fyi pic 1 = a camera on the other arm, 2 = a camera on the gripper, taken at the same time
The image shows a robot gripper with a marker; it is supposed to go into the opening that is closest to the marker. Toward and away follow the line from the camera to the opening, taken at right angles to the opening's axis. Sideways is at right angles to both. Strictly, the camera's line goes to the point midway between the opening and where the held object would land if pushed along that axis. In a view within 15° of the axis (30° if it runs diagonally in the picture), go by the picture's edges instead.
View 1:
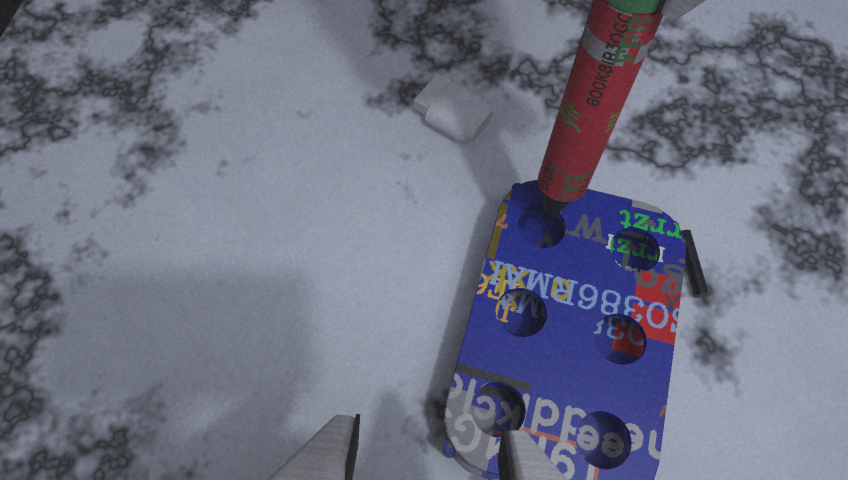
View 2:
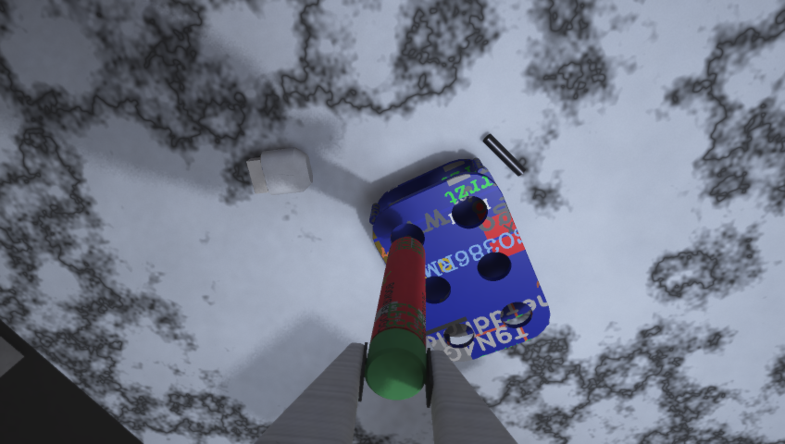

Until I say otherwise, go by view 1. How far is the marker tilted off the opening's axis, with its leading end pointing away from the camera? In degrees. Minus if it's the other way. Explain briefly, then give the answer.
If it were straight, the marker would be seen about 28° from end-on
It's seen about 34° from end-on
Its tail end leans 34 - 28 = 6° away from the camera, so its leading end points towards the camera
Final answer: -6
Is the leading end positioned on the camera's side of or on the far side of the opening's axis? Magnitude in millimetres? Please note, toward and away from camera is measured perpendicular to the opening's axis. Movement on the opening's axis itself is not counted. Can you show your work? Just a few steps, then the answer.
View 1: leading end at (548, 220), opening at (541, 226)
View 2: leading end at (408, 235), opening at (407, 239)
Let g be the gap along the axis, d the offset away from view 1's camera, and s the offset to the right in view 1
s ≈ 1.6 mm
In view 1 it looks 3.2 mm out along the axis: 0.46 g + 0.89 d - 0.01 s = 3.2
In view 2 it looks -1.7 mm out along the axis: 0.45 g - 0.85 d - 0.28 s = -1.7
Solving: g = 2.0 mm, d = 2.6 mm
Final answer: Far side, 2.6 mm
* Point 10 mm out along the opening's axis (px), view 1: (545, 215)
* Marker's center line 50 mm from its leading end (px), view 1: (577, 141)
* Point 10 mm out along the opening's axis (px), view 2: (407, 247)
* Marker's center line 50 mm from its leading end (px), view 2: (404, 273)
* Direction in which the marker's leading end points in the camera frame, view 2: [0.07, -0.31, 0.95]
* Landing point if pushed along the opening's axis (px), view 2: (408, 234)
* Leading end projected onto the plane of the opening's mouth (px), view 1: (547, 222)
